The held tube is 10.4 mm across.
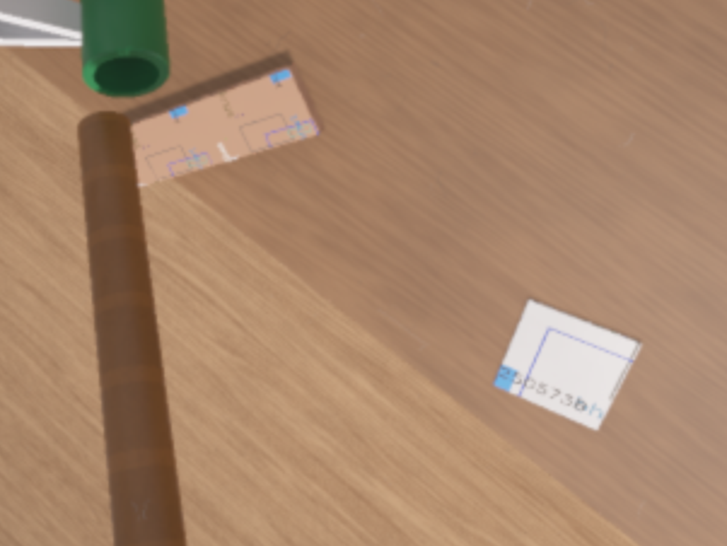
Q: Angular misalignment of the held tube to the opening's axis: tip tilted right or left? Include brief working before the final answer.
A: Tip at x=103, y=126
50 mm back along its center line: x=133, y=390
If it were straight, that would be at x=113, y=396
The difference has a component of 19.7 px right
At about 6.32 px/mm, that's 19.7 / 6.32 = 3.1 mm
Its back end leans asin(3.1 / 50) = 4° that way, so its tip points left
Answer: left

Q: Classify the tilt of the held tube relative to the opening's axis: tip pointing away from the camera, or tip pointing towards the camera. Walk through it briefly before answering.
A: Tip at x=103, y=126
50 mm back along its center line: x=133, y=390
If it were straight, that would be at x=113, y=396
The difference has a component of 4.1 px towards the camera
At about 1.48 px/mm, that's 4.1 / 1.48 = 2.8 mm
Its back end leans asin(2.8 / 50) = 3° that way, so its tip points away from the camera
Answer: away

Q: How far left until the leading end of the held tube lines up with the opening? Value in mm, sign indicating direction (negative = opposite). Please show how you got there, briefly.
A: Tip at x=103, y=126, opening at x=126, y=75
Gap along the axis ≈ 1.1 mm
Pushed straight in, it lands at x=103, y=121
Its miss has a component of 24.8 px left
Scale that way ≈ 5.43 px/mm
Offset = 24.8 / 5.43 = 4.6 mm
Answer: -4.6

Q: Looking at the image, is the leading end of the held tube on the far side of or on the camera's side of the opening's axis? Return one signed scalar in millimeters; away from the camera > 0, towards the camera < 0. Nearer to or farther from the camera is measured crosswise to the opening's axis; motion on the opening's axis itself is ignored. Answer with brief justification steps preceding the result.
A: Tip at x=103, y=126, opening at x=126, y=75
Gap along the axis ≈ 1.1 mm
Pushed straight in, it lands at x=103, y=121
Its miss has a component of 44.9 px away from the camera
Scale that way ≈ 2.9 px/mm
Offset = 44.9 / 2.9 = 15.5 mm
Answer: 15.5

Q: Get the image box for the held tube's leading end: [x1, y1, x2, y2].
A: [76, 110, 130, 141]

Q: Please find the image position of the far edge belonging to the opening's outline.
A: x=126, y=93

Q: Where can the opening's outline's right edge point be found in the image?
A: x=159, y=74

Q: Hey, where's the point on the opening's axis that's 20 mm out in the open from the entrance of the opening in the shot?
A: x=132, y=177

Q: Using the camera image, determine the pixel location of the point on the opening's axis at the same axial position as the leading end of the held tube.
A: x=126, y=80
